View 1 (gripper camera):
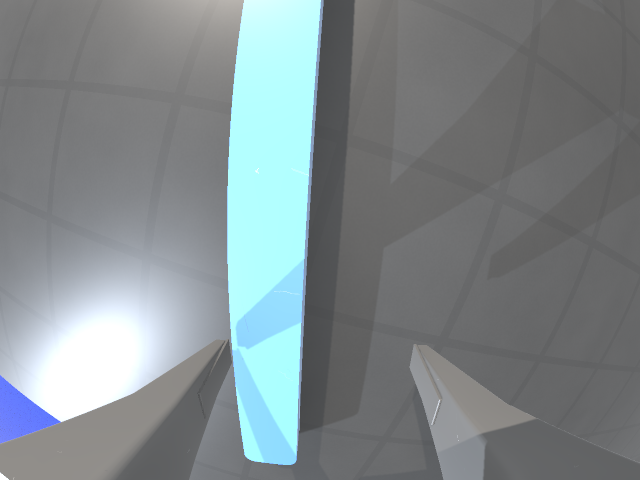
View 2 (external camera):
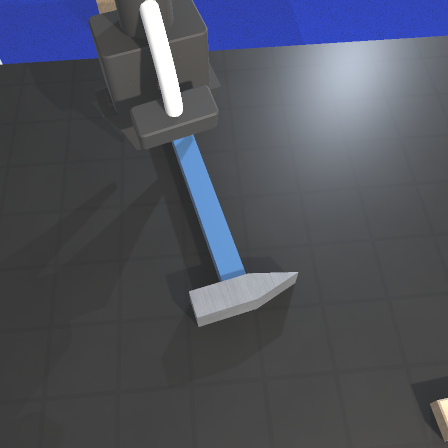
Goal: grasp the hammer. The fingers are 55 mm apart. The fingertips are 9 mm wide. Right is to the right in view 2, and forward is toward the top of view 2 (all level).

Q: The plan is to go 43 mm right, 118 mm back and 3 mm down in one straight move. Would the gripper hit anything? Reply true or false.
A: false
